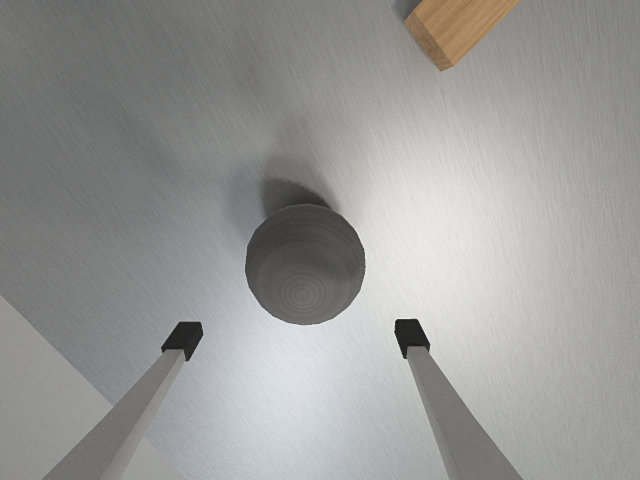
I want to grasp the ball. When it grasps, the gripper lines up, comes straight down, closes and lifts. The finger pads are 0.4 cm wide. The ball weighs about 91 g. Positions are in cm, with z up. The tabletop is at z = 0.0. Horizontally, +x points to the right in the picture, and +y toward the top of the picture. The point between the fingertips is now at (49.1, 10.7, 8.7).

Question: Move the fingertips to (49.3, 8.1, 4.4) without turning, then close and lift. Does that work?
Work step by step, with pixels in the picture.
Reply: Open fingertips: (242, 316) and (375, 314)
Their height above the table: 4.4 cm
Way in: clear.
The fingers overlap it by 1.0 cm from their tips.
They meet a corner or a slope.
That's too steep for friction to hold.
Answer: No.
